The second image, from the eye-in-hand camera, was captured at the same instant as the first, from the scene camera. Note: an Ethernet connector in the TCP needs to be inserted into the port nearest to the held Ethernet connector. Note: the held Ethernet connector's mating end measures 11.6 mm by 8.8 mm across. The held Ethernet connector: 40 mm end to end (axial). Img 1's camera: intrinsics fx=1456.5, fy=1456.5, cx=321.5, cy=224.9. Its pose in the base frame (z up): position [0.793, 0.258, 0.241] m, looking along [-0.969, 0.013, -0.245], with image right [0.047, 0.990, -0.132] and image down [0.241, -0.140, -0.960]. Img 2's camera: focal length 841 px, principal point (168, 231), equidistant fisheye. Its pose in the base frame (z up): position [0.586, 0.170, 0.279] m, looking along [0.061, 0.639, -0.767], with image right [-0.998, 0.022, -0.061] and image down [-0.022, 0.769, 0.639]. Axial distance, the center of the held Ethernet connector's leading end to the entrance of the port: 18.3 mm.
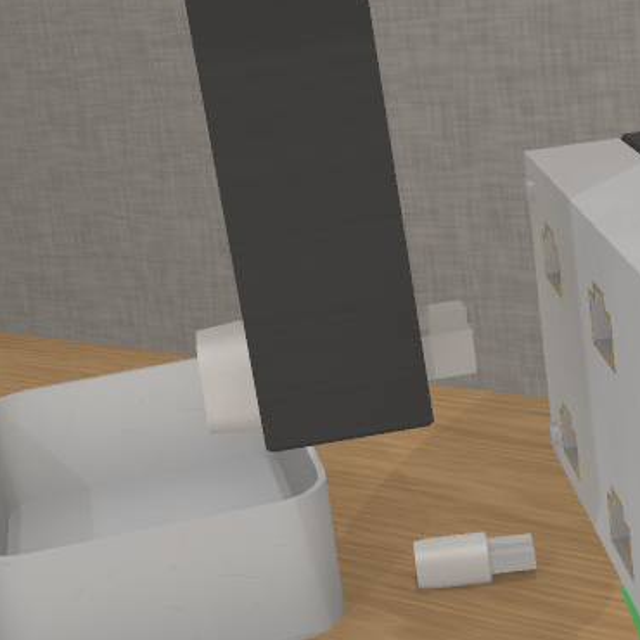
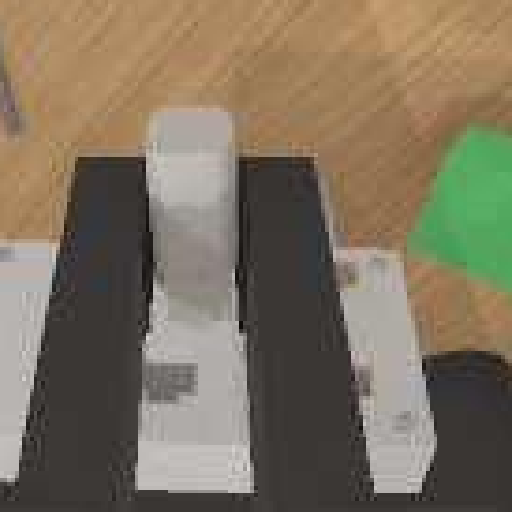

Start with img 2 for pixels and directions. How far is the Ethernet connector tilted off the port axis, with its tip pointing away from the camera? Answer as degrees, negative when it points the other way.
0
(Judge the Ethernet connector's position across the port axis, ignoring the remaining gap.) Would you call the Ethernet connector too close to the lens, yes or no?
No
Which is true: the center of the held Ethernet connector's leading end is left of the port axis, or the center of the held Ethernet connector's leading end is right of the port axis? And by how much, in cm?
right, 0.7 cm
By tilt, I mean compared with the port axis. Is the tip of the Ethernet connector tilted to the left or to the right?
The tip is tilted to the right.
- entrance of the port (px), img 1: (601, 330)
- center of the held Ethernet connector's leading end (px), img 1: (468, 339)
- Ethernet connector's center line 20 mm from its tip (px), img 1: (335, 360)
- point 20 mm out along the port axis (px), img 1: (463, 349)
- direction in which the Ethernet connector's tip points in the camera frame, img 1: [0.99, -0.15, 0.05]
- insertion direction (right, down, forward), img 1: [0.99, -0.14, 0.01]
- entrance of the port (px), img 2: (163, 378)
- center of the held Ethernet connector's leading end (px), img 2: (200, 310)
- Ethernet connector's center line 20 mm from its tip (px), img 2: (195, 226)
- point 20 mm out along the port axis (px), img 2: (160, 307)
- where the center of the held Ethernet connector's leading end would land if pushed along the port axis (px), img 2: (199, 375)
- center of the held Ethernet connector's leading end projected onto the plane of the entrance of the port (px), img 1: (591, 322)
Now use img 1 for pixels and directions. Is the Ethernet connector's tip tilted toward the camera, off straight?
No.
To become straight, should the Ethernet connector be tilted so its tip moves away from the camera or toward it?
It should be tilted so its tip moves toward the camera.
